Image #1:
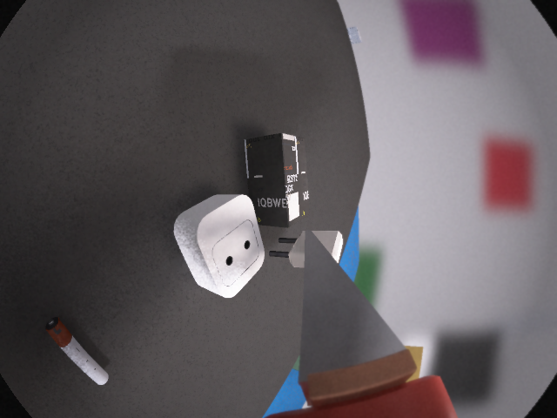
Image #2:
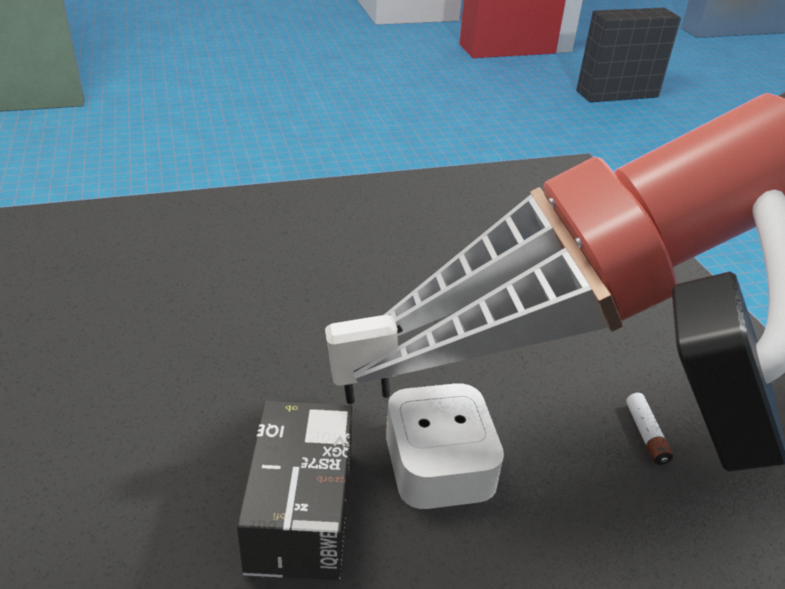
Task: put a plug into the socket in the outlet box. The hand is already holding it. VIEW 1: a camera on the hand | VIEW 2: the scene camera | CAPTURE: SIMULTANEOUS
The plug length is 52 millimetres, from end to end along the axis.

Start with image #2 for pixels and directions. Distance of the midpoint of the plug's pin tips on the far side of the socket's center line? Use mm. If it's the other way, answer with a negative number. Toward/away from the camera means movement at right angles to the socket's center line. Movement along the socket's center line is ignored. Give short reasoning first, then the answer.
Image #2: tip at (368, 398), socket at (442, 421)
Image #1: tip at (274, 246), socket at (238, 252)
Let g be the gap along the axis, d the offset away from image #2's camera, and s the offset to the right in image #2
s ≈ -39.0 mm
In image #2 it looks 5.9 mm out along the axis: 0.68 g + 0.73 d + 0.05 s = 5.9
In image #1 it looks -10.9 mm across the axis (down is positive): 0.89 d + 0.46 s = -10.9
Solving: g = 3.1 mm, d = 7.9 mm
Answer: 7.9

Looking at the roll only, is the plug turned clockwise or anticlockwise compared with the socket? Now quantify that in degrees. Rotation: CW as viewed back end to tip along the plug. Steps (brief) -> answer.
Across its tip, its midline runs from (346, 402) to (390, 394)
Matched to the socket, that would run from (346, 402) to (390, 394)
So it's rolled about 0°
Answer: 0 degrees

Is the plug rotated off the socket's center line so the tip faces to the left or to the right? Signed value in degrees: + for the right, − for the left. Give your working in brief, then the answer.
Tip at (368, 398)
50 mm back along its center line: (360, 328)
If it were straight, that would be at (371, 325)
The difference has a component of 10.5 px to the left
At about 2.08 px/mm, that's 10.5 / 2.08 = 5.0 mm
Its back end leans asin(5.0 / 50) = 6° that way, so its tip points to the right
Answer: 6

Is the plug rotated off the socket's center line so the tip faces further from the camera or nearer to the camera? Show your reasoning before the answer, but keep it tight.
Tip at (368, 398)
50 mm back along its center line: (360, 328)
If it were straight, that would be at (371, 325)
The difference has a component of 3.2 px nearer to the camera
At about 1.36 px/mm, that's 3.2 / 1.36 = 2.4 mm
Its back end leans asin(2.4 / 50) = 3° that way, so its tip points further from the camera
Answer: Further

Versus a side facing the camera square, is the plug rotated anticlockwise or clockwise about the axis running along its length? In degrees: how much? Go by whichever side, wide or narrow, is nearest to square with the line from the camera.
Anticlockwise, 5 degrees

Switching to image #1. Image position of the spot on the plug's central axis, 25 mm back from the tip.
(304, 248)

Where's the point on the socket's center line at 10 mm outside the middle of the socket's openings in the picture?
(250, 255)

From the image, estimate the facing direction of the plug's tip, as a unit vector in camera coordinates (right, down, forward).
[-0.90, 0.03, 0.43]

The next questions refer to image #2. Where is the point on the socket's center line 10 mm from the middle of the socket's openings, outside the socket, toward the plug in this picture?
(444, 407)

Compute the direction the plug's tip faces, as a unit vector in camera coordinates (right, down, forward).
[0.06, 0.76, 0.65]

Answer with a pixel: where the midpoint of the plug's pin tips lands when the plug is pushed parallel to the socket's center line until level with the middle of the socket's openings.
(368, 402)

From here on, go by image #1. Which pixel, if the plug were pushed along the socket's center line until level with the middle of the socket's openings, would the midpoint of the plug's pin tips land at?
(271, 246)

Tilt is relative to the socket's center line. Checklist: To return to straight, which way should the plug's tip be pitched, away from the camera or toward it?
The tip should be pitched 4° away from the camera.

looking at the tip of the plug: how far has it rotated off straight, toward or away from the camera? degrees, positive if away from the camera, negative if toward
-4°
